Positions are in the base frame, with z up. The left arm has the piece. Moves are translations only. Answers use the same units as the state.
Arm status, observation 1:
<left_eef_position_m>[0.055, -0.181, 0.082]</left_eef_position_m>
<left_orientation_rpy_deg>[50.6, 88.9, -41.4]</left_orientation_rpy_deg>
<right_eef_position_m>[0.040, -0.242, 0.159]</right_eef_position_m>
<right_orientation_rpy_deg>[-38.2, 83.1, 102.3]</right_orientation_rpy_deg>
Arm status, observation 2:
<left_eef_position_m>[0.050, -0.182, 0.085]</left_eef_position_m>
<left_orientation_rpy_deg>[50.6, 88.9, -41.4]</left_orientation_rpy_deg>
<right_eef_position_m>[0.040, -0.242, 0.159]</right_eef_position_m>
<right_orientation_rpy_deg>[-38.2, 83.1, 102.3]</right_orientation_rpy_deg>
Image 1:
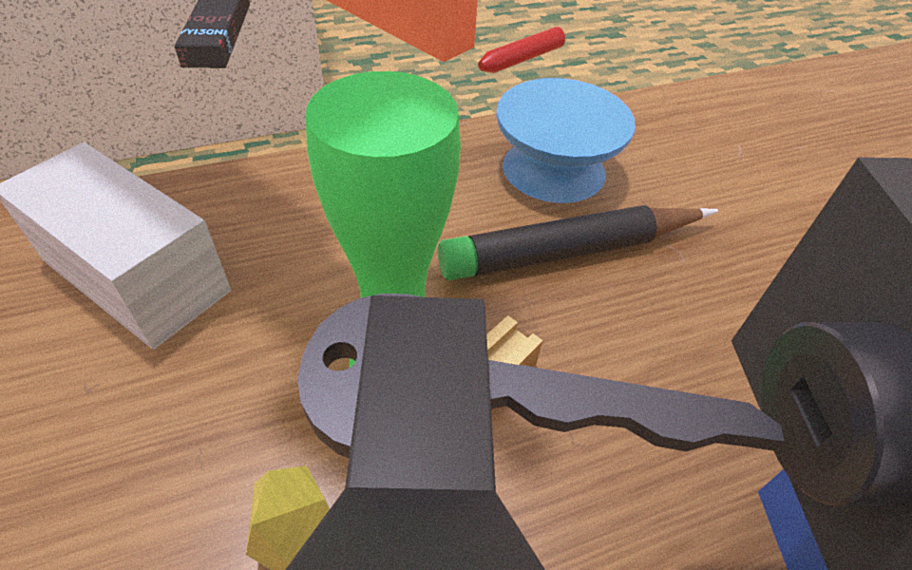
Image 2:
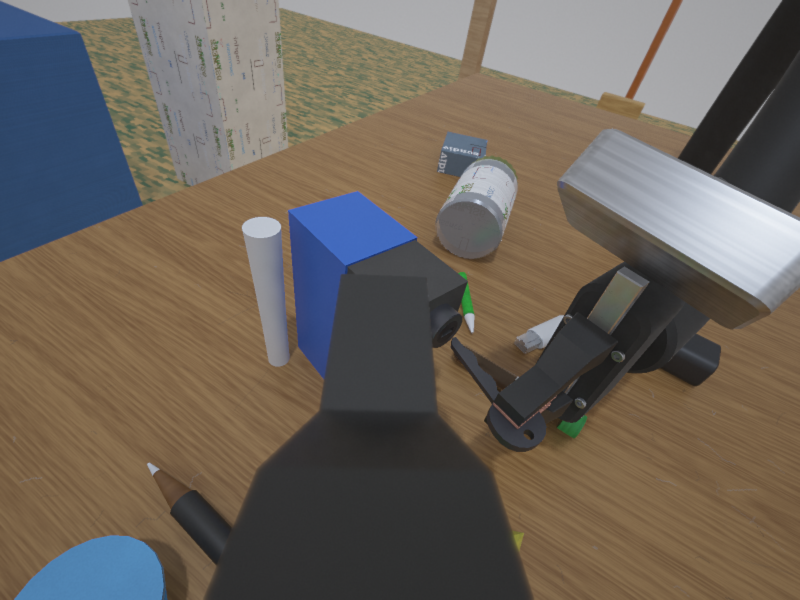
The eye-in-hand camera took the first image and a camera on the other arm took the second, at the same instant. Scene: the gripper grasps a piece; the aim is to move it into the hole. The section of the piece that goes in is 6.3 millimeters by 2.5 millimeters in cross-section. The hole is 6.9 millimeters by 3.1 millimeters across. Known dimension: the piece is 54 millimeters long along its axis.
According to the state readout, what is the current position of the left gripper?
[0.050, -0.182, 0.085]
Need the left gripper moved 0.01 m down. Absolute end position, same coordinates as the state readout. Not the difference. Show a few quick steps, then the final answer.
Now at [0.050, -0.182, 0.085]
Move by [0.000, 0.000, -0.010]
x: 0.050 + 0.000 = 0.050
y: -0.182 + 0.000 = -0.182
z: 0.085 - 0.010 = 0.075
Final answer: [0.050, -0.182, 0.075]
